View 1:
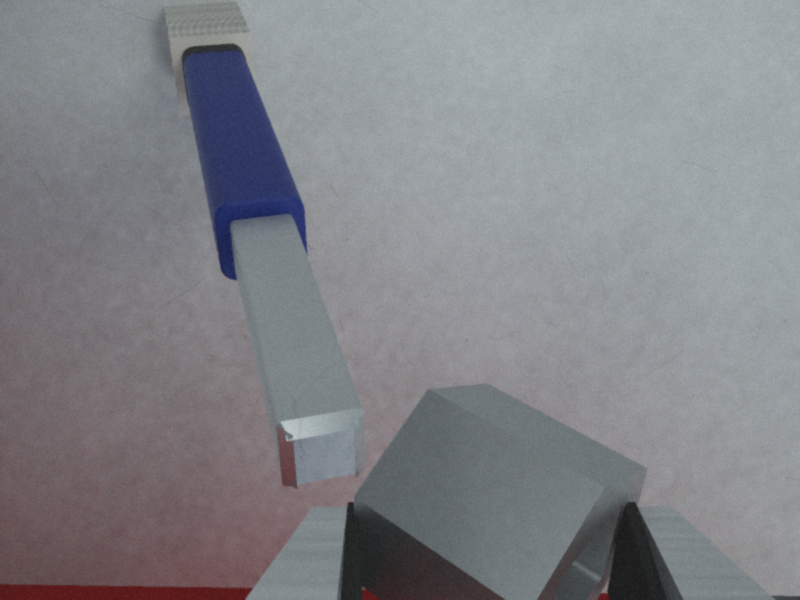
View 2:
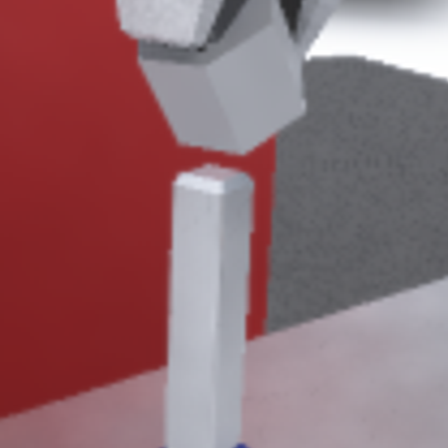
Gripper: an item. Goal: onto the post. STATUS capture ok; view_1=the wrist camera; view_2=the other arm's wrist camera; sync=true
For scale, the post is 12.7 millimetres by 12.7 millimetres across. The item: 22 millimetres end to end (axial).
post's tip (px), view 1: [325, 457]
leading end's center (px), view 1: [421, 477]
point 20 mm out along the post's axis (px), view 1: [356, 564]
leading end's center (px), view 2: [241, 103]
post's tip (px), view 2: [214, 172]
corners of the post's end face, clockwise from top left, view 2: [179, 173], [207, 162], [248, 172], [221, 183]
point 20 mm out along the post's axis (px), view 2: [218, 79]
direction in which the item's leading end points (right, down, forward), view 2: [0.27, 0.67, 0.69]
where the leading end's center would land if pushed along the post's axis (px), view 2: [237, 193]
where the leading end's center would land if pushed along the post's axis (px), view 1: [383, 385]
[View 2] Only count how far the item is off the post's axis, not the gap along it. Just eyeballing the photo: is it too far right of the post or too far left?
It's too far right.
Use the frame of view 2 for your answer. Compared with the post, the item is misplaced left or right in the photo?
Right
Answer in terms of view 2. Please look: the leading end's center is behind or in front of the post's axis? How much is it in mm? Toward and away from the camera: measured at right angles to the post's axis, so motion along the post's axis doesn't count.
13 mm in front
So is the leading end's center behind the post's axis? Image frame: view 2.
no
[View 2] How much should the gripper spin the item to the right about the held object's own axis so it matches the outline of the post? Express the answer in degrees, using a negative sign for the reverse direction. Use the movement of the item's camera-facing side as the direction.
0.0
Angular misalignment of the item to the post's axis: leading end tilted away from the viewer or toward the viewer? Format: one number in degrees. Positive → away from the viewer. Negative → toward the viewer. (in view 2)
29.4
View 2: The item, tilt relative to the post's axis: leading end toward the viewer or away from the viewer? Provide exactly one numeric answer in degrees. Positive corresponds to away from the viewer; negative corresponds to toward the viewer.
29.4
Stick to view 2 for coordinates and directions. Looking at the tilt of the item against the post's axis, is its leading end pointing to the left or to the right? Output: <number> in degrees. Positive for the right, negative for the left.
19.9
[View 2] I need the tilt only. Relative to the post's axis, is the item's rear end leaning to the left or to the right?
left
